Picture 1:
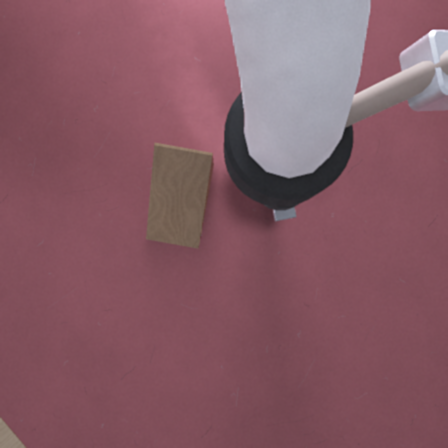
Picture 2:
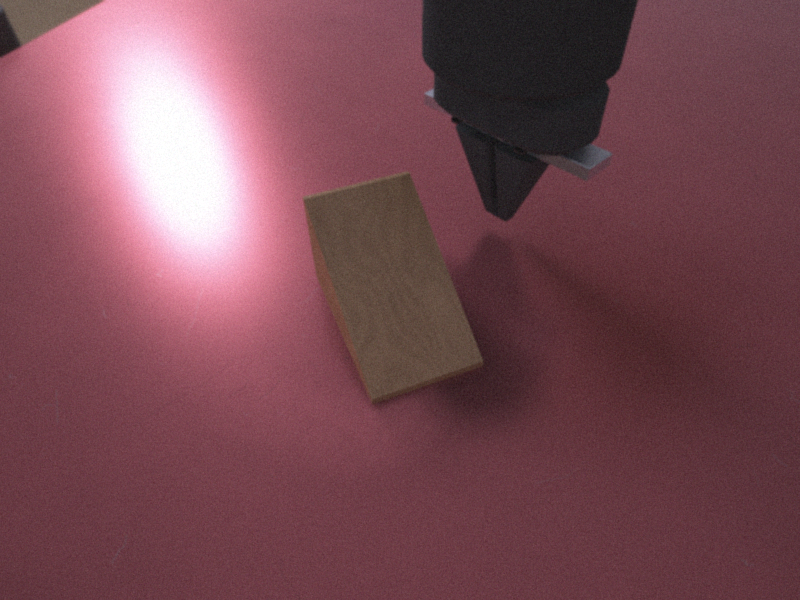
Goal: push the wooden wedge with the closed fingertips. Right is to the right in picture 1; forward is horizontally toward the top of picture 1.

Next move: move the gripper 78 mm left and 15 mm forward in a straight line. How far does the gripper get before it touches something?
About 34 mm
